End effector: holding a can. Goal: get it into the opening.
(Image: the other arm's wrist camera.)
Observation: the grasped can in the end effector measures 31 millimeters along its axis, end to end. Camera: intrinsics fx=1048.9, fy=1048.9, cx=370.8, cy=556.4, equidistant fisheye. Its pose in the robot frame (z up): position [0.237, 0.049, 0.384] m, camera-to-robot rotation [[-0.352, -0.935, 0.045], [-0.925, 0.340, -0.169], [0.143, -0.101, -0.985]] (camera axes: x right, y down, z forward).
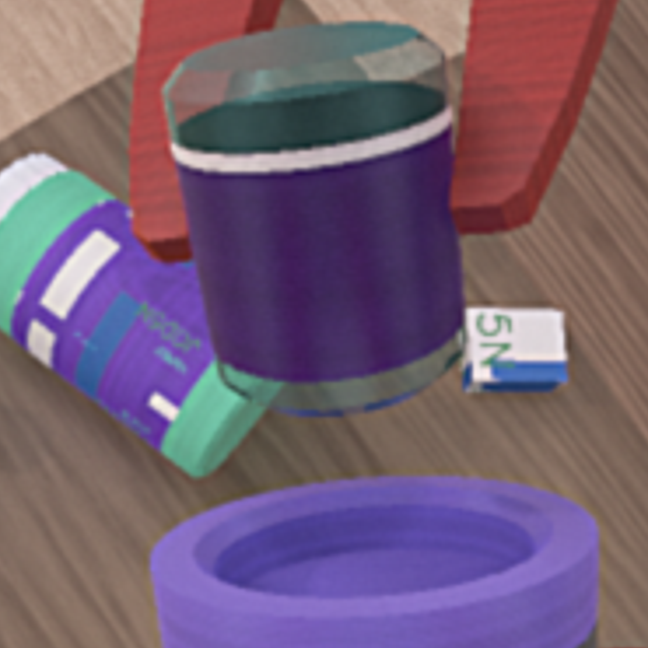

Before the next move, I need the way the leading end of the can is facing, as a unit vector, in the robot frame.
[-0.74, 0.06, -0.67]
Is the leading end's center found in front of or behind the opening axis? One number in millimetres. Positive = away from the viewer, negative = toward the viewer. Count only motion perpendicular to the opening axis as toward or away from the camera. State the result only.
1.9
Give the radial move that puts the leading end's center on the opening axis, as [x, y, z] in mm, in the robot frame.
[-1.1, -1.0, 1.9]
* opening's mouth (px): (372, 532)
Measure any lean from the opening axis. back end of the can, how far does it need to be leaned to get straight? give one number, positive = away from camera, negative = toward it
+20°
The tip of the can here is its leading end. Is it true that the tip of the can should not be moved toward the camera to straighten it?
No
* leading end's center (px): (343, 363)
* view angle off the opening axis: 73 deg
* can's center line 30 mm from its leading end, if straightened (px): (319, 48)
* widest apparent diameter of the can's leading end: 207 px
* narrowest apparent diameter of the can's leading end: 95 px
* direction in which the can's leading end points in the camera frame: [0.11, 0.78, 0.62]
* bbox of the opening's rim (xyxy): [211, 489, 535, 590]
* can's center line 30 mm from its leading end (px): (301, 51)
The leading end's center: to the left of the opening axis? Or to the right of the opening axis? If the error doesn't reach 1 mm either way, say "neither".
left
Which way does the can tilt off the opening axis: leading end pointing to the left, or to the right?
right
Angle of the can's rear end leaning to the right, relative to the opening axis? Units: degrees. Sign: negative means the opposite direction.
-3
